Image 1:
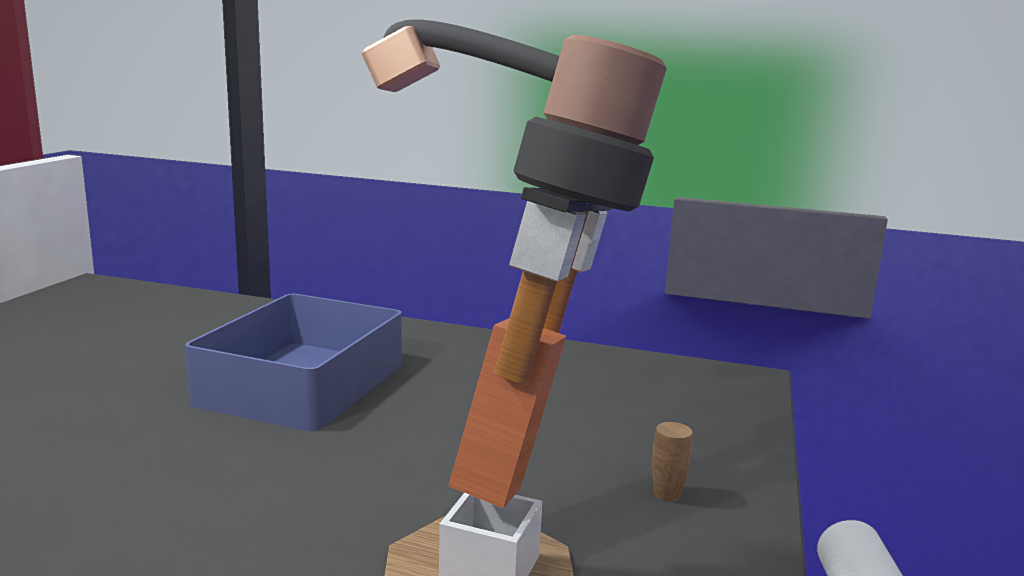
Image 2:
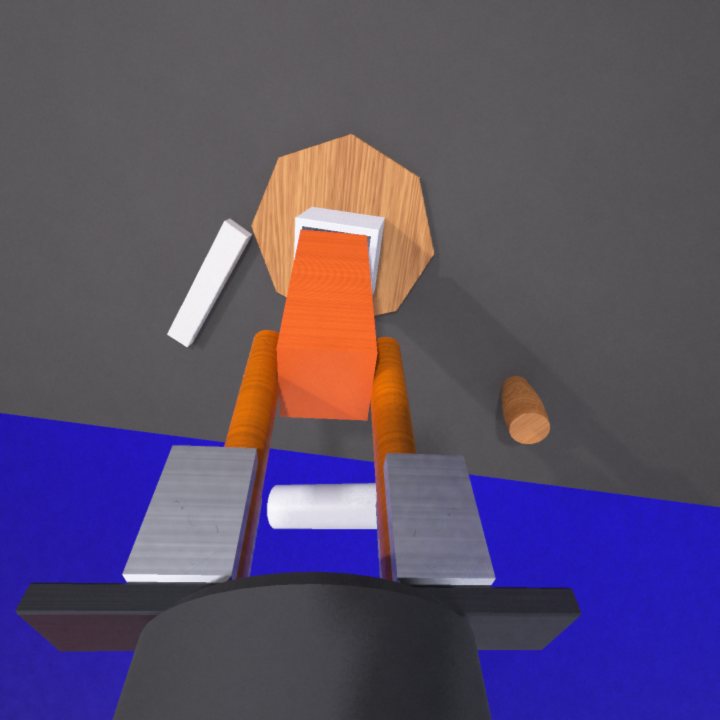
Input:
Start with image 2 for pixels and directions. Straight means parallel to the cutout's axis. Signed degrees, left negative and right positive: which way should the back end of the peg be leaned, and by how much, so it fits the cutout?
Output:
-9°
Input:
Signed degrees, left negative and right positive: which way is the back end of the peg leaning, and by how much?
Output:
+9°
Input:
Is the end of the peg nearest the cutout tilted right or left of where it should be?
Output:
left
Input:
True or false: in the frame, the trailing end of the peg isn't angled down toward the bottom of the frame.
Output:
False
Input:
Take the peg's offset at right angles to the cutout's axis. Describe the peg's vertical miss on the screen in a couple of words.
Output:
Too far up
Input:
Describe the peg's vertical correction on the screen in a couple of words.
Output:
Move it down
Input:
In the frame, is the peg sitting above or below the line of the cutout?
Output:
Above
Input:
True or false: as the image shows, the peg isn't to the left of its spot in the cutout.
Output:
True
